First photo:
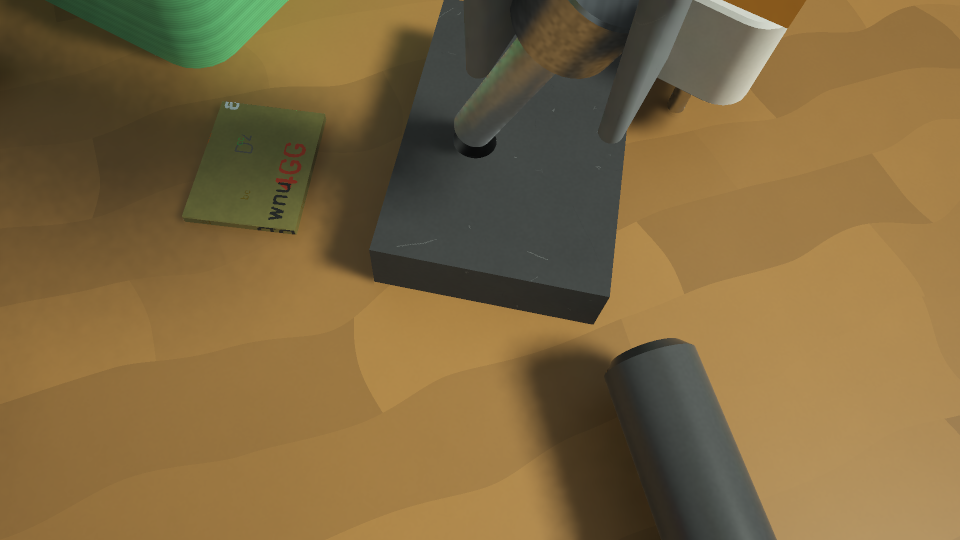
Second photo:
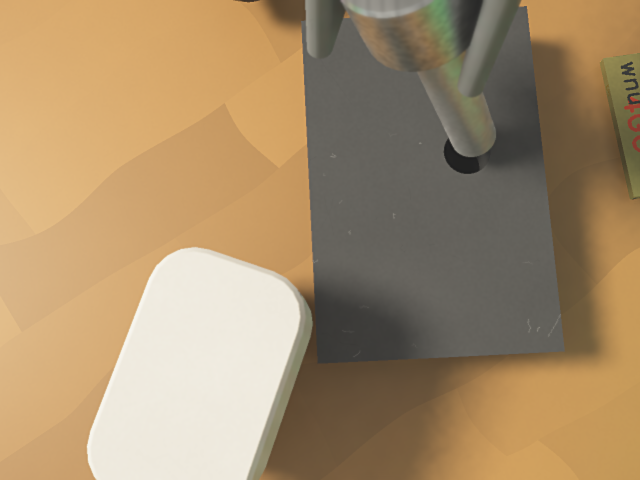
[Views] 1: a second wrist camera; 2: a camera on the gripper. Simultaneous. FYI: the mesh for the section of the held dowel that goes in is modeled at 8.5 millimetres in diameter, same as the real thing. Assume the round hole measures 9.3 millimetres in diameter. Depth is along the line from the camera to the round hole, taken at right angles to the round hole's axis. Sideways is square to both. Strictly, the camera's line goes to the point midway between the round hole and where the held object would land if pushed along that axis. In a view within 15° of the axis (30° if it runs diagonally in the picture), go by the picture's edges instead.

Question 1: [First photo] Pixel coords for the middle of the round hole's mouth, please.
[474, 140]

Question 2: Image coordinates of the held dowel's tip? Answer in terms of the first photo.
[473, 127]

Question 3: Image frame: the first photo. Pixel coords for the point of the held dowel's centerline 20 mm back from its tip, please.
[513, 81]

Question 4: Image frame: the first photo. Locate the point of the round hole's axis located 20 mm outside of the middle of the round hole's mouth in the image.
[481, 72]

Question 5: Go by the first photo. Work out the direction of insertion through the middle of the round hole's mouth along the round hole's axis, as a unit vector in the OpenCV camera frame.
[-0.07, 0.45, 0.89]

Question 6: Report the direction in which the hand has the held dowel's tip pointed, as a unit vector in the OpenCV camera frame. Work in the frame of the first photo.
[-0.36, 0.20, 0.91]

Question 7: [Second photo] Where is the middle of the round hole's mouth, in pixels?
[467, 151]

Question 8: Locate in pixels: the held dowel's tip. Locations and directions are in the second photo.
[473, 136]

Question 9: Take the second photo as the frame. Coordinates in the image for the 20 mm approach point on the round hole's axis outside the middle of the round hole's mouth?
[487, 116]

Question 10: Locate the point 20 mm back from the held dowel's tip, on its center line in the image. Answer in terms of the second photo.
[451, 83]

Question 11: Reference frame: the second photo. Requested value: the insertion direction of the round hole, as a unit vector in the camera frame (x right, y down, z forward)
[0.04, 0.17, 0.98]

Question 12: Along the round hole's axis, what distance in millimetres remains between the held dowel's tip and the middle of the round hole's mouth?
5.6 mm

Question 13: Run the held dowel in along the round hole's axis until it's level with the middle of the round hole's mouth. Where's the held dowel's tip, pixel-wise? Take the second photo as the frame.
[468, 145]

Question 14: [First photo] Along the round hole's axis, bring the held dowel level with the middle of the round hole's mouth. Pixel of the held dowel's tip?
[471, 144]

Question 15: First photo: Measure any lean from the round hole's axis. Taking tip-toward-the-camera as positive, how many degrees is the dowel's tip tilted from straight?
-12 degrees

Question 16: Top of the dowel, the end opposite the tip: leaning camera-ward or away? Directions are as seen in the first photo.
Camera-ward

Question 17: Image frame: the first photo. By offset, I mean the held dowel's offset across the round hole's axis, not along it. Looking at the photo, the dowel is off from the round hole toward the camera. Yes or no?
Yes

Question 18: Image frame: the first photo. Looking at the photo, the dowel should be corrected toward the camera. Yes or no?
No

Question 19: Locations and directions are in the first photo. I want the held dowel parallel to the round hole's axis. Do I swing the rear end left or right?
Left

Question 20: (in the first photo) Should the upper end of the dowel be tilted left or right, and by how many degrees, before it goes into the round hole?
Left, 18 degrees
